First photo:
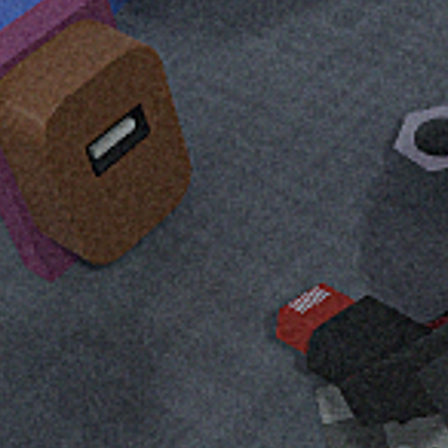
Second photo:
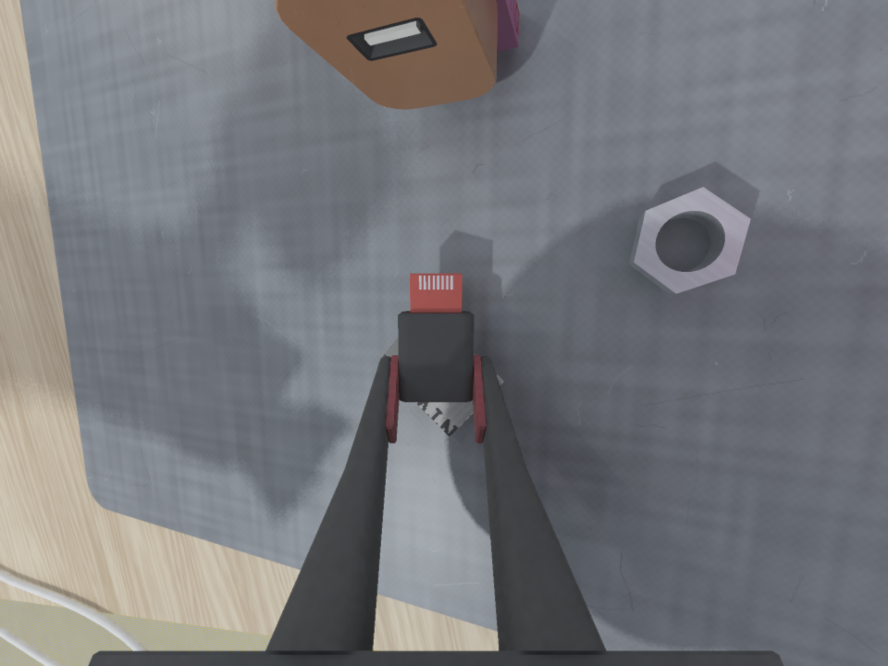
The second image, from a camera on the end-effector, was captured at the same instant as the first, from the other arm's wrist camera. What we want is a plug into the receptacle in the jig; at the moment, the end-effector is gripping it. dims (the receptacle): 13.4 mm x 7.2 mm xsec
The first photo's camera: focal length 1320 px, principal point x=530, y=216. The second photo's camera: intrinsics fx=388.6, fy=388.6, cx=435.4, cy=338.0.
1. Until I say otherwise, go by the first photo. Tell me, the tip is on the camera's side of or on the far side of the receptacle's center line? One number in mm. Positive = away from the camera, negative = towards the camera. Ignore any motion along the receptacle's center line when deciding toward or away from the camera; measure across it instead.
21
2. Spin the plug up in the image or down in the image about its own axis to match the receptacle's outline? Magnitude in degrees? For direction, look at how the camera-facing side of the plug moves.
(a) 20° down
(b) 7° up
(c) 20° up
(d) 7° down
a
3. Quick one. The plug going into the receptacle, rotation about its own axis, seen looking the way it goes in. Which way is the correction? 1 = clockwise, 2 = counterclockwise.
2
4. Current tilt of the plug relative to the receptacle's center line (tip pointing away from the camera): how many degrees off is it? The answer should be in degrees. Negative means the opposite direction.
0
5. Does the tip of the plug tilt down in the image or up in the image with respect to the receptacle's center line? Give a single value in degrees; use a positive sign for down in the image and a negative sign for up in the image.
0
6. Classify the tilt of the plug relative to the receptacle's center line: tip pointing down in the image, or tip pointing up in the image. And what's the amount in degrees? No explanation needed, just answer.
0°
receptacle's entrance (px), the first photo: x=118, y=140
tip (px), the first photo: x=298, y=308
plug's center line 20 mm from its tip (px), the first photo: x=378, y=354
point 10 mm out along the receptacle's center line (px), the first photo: x=155, y=160
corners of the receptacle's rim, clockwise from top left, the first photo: x=88, y=147, x=138, y=107, x=146, y=133, x=98, y=173
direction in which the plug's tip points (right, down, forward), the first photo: [-0.83, -0.41, 0.37]
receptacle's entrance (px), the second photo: x=392, y=40
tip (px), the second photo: x=435, y=273
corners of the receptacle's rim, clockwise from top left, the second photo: x=350, y=37, x=418, y=20, x=433, y=44, x=370, y=58
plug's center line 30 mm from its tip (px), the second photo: x=435, y=386
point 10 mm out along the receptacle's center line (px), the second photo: x=393, y=99
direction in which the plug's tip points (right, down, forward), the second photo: [0.00, -0.99, -0.14]
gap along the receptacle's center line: 42 mm
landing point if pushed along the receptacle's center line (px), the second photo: x=435, y=98
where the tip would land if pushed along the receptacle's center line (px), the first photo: x=144, y=221
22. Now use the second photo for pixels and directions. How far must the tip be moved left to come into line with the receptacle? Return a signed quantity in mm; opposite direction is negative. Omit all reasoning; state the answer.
9
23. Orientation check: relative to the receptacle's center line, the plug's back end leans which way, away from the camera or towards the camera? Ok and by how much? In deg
0°
